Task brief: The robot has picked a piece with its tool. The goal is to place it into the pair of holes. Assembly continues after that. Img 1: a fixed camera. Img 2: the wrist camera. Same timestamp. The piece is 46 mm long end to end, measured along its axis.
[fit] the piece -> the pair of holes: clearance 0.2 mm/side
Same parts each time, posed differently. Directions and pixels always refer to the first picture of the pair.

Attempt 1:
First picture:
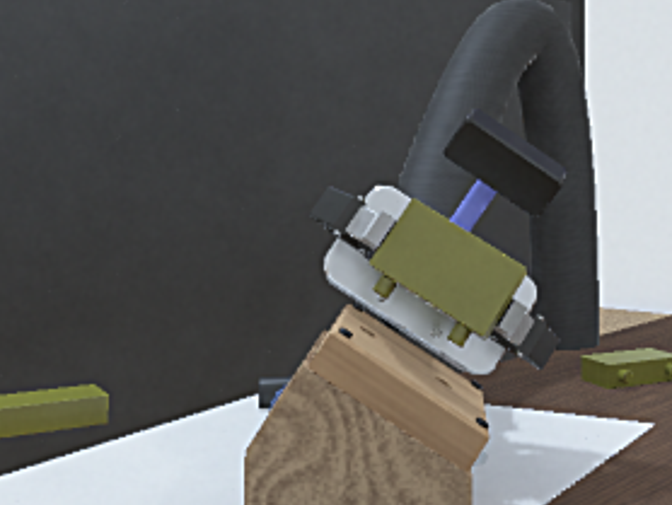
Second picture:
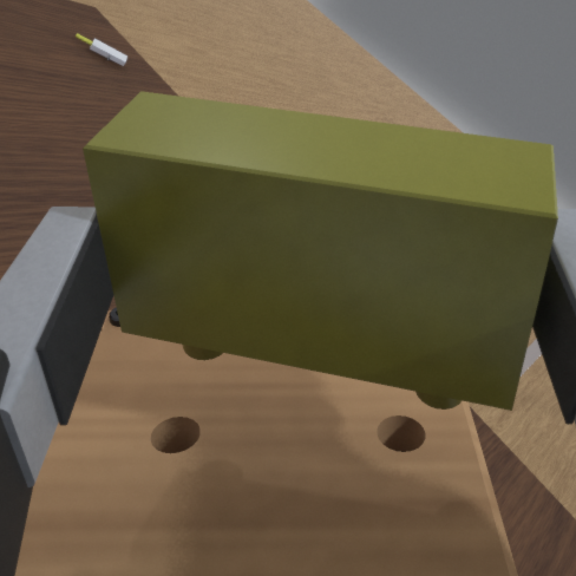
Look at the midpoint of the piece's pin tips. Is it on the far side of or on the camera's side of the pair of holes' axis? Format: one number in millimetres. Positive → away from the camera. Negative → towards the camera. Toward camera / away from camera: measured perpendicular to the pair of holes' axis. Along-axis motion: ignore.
1
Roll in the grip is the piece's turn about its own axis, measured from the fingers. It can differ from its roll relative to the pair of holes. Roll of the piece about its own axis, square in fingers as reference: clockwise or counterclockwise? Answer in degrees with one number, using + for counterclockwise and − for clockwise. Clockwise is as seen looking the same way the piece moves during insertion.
-14
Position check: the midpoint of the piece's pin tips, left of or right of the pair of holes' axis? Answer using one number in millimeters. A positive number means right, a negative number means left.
-6
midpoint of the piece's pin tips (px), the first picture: (416, 318)
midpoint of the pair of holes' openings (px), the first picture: (406, 357)

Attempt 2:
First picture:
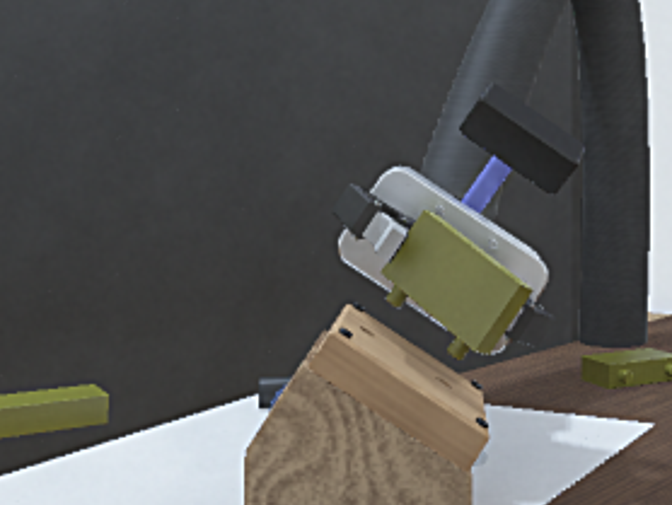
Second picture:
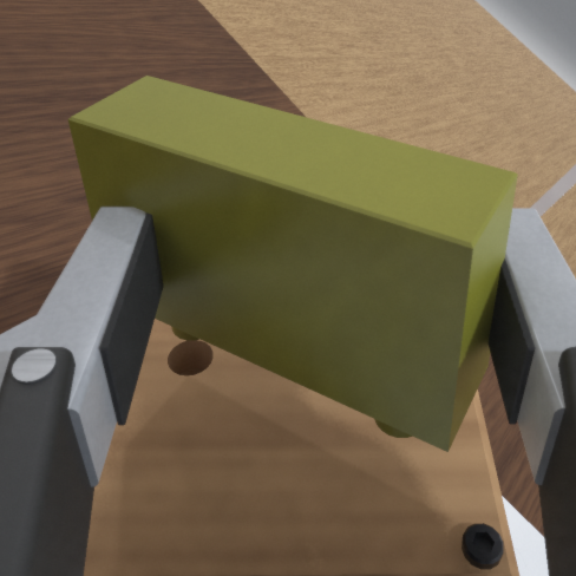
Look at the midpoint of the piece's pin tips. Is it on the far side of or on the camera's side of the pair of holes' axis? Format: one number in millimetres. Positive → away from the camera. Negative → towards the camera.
13
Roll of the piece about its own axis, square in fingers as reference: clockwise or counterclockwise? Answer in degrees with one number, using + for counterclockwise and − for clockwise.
-30
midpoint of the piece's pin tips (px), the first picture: (422, 328)
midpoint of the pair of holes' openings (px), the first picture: (406, 357)

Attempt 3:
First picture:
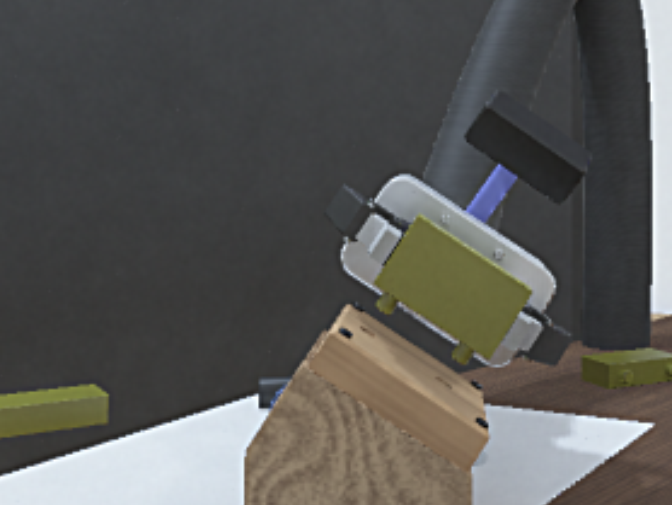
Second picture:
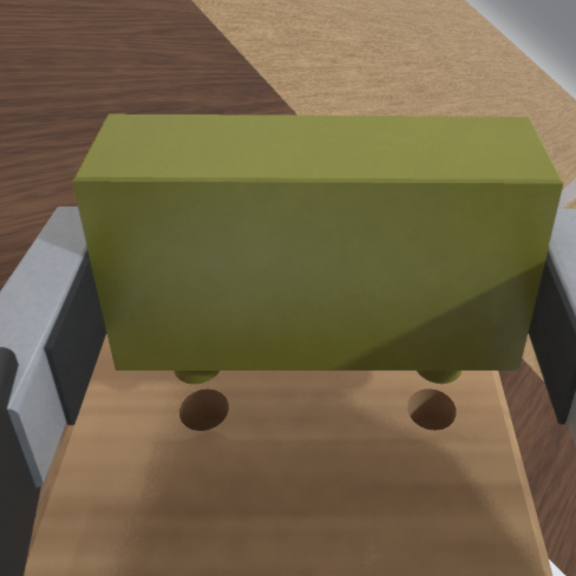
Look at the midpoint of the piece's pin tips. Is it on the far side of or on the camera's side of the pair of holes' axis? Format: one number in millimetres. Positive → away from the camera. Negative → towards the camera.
0
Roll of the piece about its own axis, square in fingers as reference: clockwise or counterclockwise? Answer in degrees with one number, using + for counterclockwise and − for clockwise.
0
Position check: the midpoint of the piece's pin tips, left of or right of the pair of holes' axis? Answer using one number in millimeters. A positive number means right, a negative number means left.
0
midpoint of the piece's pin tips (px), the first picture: (420, 335)
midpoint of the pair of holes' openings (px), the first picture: (406, 357)

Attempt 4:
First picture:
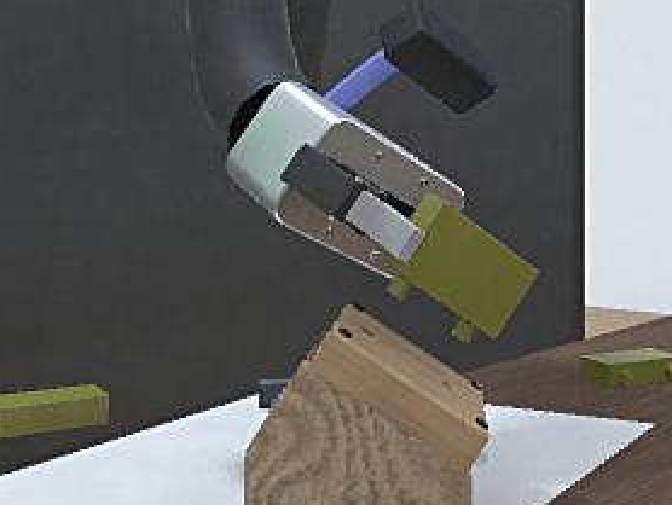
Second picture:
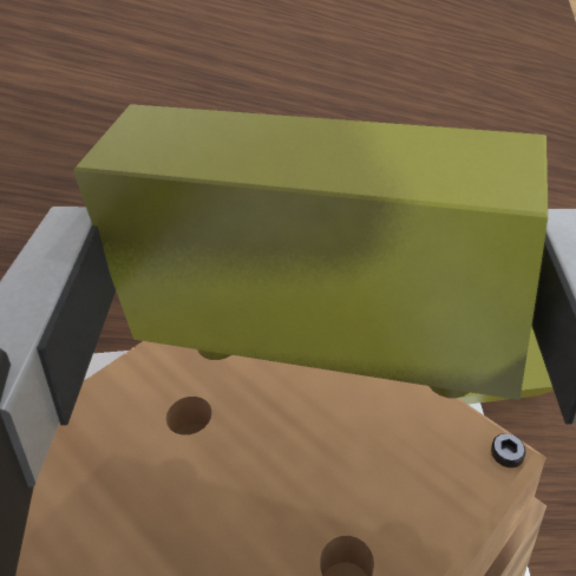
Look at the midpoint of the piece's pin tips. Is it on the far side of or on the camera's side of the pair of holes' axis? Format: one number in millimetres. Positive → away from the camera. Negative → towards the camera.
-15
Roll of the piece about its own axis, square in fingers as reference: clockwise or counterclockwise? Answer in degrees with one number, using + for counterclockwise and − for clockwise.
-14
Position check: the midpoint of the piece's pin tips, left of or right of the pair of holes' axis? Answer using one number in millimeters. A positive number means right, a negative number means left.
-2
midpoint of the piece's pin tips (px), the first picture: (427, 317)
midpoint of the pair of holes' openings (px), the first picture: (406, 357)
